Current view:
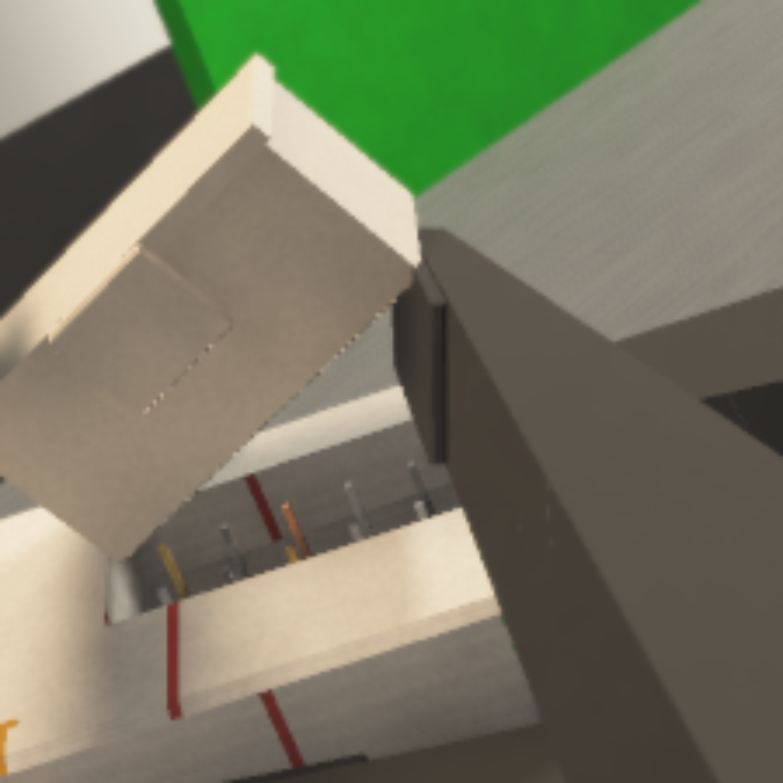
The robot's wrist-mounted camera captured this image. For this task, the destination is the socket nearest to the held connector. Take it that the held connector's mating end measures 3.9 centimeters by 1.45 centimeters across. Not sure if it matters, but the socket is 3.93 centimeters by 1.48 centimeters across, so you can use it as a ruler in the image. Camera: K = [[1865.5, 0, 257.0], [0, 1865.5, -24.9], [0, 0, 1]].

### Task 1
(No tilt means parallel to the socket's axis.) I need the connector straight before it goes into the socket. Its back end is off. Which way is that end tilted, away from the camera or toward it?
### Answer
Away from the camera.

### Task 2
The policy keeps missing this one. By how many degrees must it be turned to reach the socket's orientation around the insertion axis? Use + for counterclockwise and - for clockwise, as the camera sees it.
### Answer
3°

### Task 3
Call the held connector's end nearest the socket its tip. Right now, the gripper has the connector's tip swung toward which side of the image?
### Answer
Right

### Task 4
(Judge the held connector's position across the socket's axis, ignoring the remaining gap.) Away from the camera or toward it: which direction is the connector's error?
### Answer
Away from the camera.

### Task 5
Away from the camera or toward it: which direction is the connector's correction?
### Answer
Toward the camera.

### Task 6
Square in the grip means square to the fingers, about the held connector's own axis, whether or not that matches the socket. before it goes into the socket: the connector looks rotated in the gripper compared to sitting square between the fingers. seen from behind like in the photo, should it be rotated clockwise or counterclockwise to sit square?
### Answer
counterclockwise
